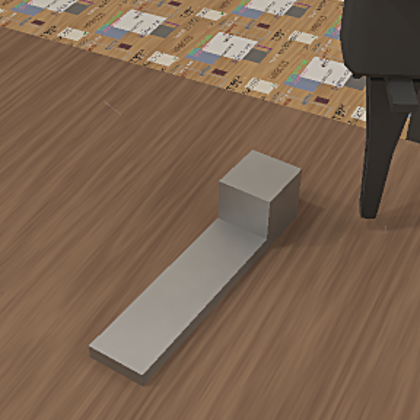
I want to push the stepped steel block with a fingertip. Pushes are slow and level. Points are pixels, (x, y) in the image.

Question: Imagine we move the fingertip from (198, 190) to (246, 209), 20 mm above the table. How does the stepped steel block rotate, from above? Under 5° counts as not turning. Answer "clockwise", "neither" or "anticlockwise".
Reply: clockwise
